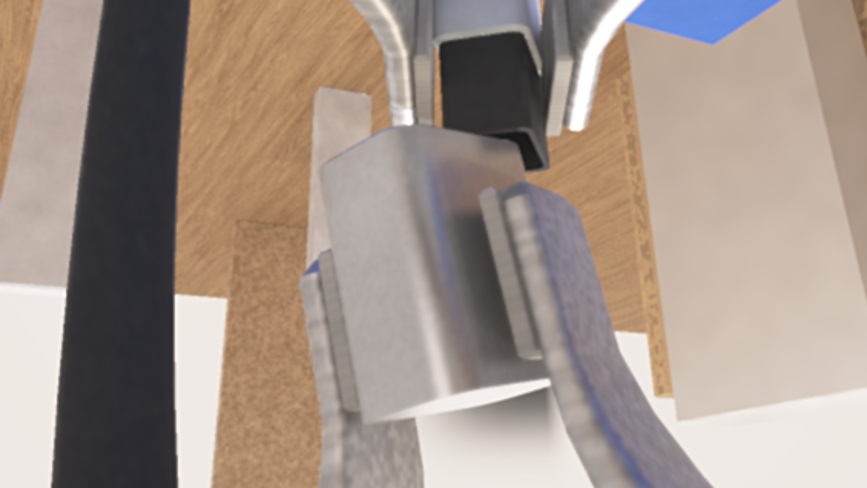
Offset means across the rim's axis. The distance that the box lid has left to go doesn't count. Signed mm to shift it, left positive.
-10 mm
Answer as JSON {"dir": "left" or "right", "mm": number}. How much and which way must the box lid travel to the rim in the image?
{"dir": "right", "mm": 10}
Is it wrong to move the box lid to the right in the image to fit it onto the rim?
No
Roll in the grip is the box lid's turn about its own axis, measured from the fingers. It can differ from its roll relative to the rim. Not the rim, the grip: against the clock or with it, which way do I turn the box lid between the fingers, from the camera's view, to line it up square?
with
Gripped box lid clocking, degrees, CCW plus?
+13°
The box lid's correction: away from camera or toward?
Away from the camera.
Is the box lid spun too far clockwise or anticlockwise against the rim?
anticlockwise
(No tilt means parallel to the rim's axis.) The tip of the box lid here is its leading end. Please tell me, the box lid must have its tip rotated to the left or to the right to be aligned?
To the right.
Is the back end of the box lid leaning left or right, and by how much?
Right, 10°
